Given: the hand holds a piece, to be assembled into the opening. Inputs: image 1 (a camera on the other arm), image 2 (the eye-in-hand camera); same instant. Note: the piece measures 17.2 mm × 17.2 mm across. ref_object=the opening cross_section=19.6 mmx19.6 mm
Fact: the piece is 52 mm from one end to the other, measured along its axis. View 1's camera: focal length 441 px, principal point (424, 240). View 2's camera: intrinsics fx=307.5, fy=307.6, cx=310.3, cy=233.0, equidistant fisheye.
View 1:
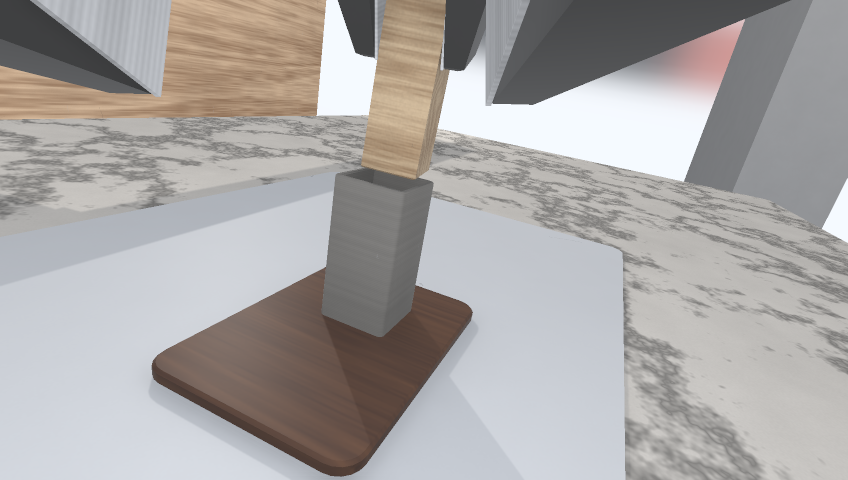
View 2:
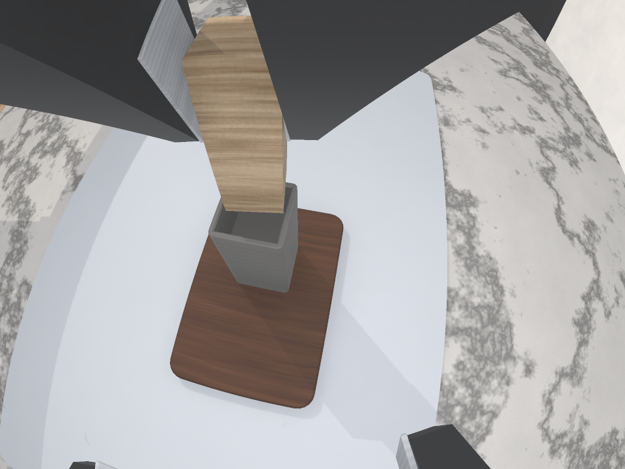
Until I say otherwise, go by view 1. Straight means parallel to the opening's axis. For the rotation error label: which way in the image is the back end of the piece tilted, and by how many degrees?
Right, 2°
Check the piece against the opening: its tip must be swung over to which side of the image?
Right
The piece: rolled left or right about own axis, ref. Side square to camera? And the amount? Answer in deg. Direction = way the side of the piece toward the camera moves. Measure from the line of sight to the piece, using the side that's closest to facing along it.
16° left
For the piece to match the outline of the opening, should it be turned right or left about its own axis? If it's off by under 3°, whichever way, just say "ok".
Left
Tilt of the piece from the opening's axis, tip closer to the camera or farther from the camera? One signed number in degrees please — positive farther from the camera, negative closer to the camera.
1
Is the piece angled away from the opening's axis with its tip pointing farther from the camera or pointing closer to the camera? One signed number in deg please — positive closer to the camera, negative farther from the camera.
-1
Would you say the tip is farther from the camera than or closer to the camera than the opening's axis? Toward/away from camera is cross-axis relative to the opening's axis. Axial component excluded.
Farther
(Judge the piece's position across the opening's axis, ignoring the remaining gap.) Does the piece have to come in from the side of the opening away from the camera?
Yes
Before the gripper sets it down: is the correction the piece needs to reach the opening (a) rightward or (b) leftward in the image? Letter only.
b
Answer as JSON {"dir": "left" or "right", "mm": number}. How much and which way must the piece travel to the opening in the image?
{"dir": "left", "mm": 2.5}
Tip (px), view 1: (396, 169)
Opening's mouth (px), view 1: (386, 177)
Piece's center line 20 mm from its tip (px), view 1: (408, 104)
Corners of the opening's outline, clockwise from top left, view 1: (341, 174), (374, 167), (428, 181), (401, 190)
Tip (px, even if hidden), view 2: (257, 188)
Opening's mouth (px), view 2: (253, 208)
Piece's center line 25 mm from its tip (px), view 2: (249, 131)
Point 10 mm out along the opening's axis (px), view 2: (248, 189)
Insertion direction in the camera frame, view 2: [-0.03, 0.45, 0.89]
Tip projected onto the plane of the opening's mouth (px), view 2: (258, 192)
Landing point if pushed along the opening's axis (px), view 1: (395, 175)
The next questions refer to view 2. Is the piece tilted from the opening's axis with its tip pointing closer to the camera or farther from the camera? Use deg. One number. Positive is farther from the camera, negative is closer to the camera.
1
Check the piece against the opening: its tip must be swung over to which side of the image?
Right
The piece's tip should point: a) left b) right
b
